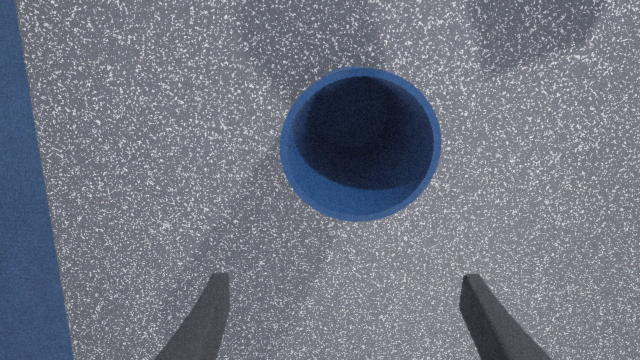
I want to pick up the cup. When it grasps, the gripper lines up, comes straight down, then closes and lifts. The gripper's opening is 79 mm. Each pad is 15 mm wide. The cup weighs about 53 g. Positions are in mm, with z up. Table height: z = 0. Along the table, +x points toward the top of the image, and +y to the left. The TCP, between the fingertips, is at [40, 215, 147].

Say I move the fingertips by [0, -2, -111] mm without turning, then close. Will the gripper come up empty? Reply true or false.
true

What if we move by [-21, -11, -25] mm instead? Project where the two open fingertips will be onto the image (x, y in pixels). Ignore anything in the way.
[270, 296] and [465, 297]

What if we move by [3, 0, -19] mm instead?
[237, 254] and [448, 256]

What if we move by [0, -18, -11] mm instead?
[284, 271] and [501, 272]

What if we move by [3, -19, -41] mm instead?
[290, 225] and [479, 226]

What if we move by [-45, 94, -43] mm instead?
[48, 317] and [220, 318]

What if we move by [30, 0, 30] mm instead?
[201, 262] and [505, 263]

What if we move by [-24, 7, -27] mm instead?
[227, 298] and [418, 299]

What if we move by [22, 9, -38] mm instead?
[219, 186] and [418, 187]
